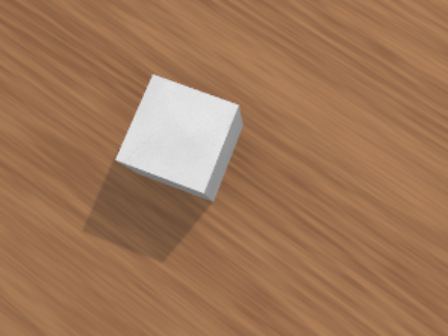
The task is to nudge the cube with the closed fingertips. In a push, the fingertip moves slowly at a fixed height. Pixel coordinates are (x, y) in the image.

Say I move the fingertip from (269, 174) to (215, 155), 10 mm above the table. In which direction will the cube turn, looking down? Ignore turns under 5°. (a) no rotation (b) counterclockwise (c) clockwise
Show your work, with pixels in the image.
In the image, it goes mostly left.
The center of mass is at (184, 141). Projected to the push's height, it's at (187, 145).
The push's line passes through the center of mass.
Pushing left, through the center of mass, slides it with almost no turn.
Answer: a
